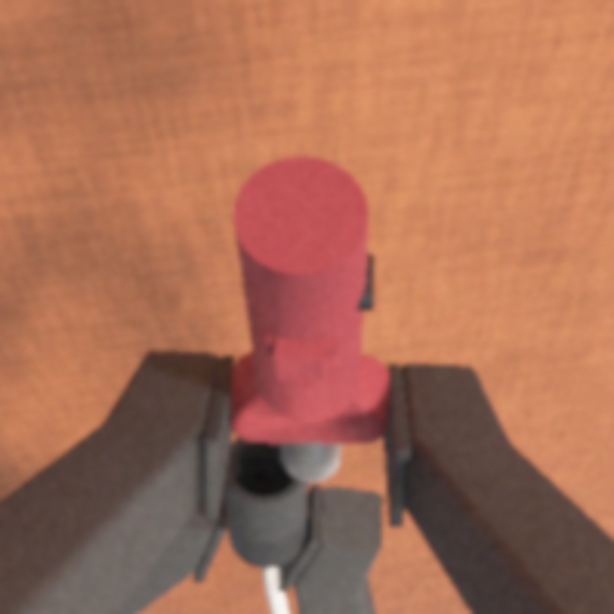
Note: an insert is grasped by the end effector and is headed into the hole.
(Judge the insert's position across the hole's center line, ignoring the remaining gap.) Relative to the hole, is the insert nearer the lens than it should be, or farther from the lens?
Farther

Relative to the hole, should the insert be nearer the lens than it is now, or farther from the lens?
Nearer

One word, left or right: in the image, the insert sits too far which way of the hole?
right

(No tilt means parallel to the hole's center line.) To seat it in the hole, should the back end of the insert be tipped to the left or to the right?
right

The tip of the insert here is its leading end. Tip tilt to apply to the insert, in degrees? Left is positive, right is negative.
+2°

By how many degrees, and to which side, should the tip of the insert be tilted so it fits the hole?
2° to the left

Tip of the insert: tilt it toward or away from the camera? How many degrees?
Toward, 5°
